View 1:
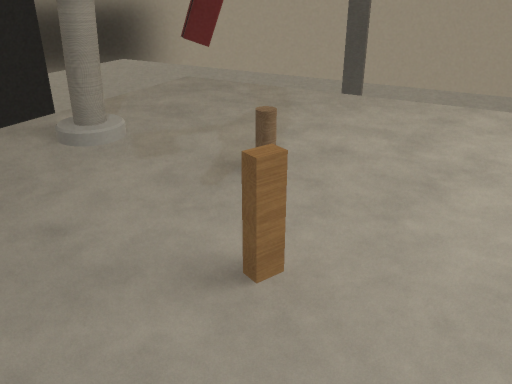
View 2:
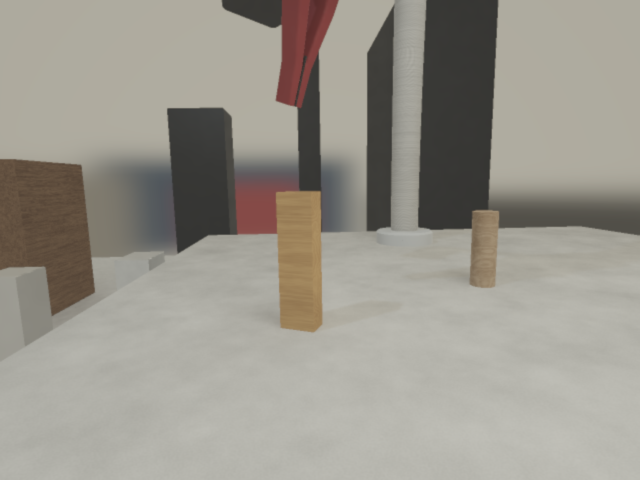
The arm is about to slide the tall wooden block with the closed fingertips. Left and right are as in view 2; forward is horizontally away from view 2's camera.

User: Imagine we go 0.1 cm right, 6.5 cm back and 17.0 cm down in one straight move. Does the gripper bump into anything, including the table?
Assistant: Yes.
